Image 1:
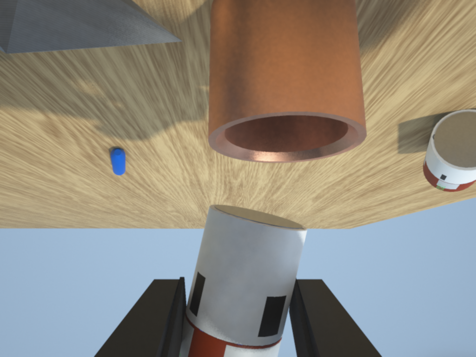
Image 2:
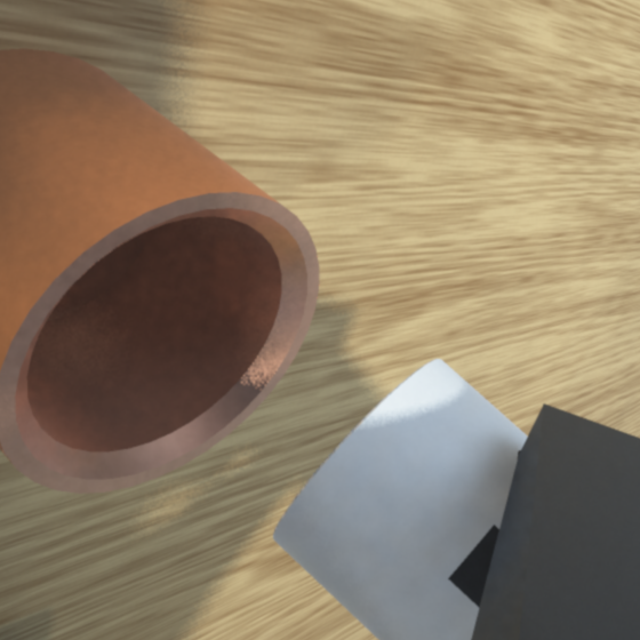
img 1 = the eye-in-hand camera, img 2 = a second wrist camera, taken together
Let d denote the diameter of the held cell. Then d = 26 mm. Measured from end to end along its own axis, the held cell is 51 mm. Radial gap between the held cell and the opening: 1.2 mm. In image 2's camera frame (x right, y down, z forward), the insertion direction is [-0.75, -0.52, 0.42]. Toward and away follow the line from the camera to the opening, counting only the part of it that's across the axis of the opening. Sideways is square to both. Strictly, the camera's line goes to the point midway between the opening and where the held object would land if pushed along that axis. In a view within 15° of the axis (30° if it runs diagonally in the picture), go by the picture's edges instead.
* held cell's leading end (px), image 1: (258, 215)
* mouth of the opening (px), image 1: (285, 142)
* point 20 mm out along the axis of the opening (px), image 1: (287, 229)
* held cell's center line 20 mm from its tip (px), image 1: (241, 289)
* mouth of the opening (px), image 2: (180, 348)
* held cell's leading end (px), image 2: (359, 445)
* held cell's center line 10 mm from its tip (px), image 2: (426, 507)
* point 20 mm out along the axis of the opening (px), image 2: (307, 467)
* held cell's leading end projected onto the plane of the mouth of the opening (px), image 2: (271, 368)
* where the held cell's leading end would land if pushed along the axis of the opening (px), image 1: (257, 159)

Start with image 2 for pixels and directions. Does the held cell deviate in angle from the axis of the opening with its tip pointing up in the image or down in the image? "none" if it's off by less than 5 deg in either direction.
none

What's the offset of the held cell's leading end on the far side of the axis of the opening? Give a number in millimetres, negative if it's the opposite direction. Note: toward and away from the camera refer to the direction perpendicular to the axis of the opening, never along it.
14.2

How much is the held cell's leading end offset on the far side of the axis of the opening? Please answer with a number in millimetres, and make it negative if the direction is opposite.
14.2

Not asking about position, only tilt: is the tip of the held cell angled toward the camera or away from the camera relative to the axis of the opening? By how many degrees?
toward, 19 deg

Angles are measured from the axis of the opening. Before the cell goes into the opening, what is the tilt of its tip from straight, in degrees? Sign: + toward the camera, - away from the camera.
+19°
